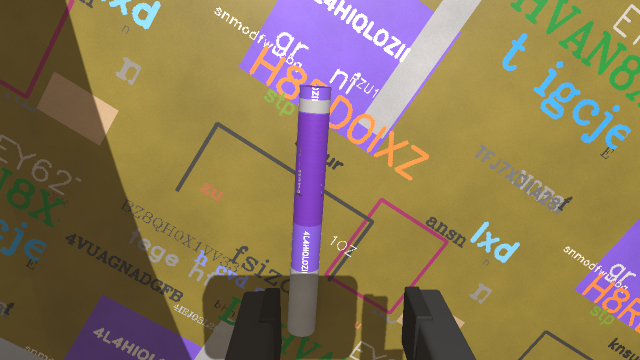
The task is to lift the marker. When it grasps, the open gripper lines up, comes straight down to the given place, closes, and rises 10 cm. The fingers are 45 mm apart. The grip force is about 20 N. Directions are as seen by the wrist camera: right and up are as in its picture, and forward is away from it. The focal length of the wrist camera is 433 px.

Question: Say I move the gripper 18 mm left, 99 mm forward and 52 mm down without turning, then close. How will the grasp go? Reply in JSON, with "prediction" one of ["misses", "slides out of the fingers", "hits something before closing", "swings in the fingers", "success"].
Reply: {"prediction": "misses"}

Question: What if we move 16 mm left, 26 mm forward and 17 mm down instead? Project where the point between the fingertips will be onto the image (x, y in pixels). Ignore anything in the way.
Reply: [301, 335]

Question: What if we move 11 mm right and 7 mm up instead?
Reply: [371, 296]

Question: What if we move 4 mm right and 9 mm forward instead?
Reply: [352, 308]

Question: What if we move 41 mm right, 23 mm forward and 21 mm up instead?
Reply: [436, 248]

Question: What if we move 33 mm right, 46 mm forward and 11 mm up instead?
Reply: [406, 262]

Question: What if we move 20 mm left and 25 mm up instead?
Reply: [289, 247]

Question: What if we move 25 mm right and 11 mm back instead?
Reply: [416, 325]

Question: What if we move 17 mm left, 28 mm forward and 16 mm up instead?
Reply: [298, 257]
